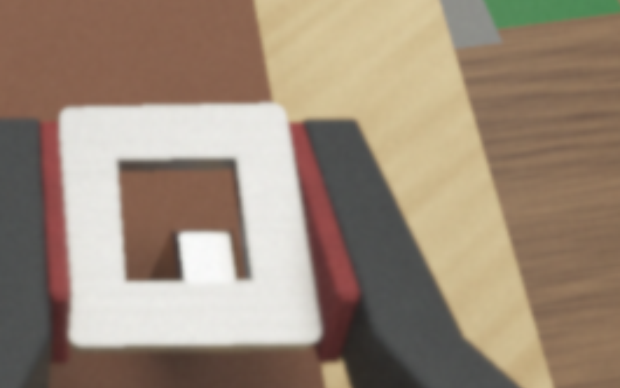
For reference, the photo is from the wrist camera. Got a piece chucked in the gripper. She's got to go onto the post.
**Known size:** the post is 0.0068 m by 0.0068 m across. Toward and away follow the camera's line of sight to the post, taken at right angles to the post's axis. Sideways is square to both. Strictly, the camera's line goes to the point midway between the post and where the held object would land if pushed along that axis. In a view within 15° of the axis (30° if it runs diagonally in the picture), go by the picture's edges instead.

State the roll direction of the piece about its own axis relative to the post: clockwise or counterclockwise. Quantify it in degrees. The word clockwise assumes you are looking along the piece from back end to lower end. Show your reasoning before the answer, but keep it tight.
Across its lower end, its midline runs from (64, 231) to (294, 228)
Matched to the post, that would run from (64, 234) to (293, 225)
So it's rolled about 1° clockwise
Final answer: 1° clockwise

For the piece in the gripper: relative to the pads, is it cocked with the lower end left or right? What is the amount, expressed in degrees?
3° right

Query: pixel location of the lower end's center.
(178, 229)

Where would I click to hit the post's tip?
(207, 258)

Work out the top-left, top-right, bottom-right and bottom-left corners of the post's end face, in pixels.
(181, 235), (227, 234), (234, 282), (187, 283)

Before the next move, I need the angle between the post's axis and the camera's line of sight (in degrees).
19

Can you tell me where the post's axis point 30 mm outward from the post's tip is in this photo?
(267, 159)

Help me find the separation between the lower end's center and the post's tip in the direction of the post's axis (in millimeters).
3.2

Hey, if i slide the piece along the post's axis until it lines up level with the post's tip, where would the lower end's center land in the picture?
(174, 238)
